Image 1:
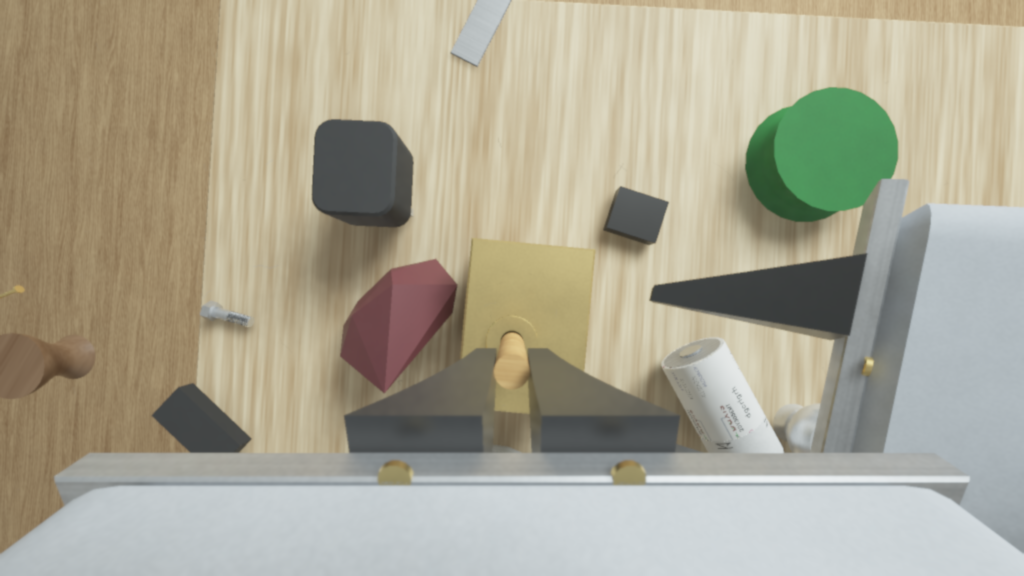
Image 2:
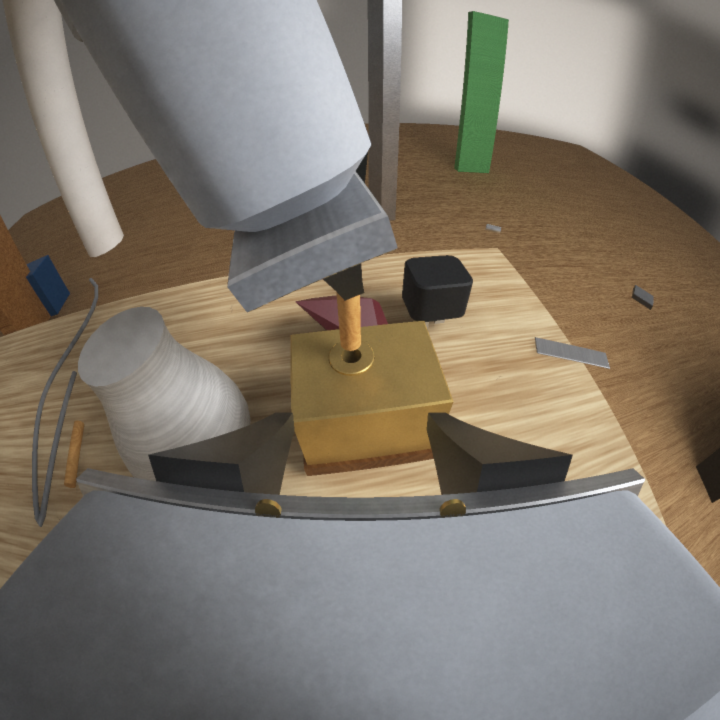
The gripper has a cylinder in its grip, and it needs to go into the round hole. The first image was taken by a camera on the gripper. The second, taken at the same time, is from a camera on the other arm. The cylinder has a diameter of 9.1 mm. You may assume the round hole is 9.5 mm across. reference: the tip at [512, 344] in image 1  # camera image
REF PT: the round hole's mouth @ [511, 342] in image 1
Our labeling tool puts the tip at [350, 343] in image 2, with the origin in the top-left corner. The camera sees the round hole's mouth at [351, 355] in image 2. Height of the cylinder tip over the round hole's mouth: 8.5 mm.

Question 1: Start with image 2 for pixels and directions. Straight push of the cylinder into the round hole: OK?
Yes. It's lined up and straight, so push it straight in.
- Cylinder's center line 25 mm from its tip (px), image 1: [511, 355]
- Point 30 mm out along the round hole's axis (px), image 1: [511, 353]
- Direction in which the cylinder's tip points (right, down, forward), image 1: [0.00, 0.01, 1.00]
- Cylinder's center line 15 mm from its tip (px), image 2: [349, 318]
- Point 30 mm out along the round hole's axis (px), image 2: [348, 306]
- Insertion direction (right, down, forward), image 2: [0.01, 0.64, 0.77]
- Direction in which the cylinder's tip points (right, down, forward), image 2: [0.01, 0.64, 0.77]
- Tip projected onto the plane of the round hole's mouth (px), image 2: [351, 355]
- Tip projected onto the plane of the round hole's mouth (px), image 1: [512, 342]
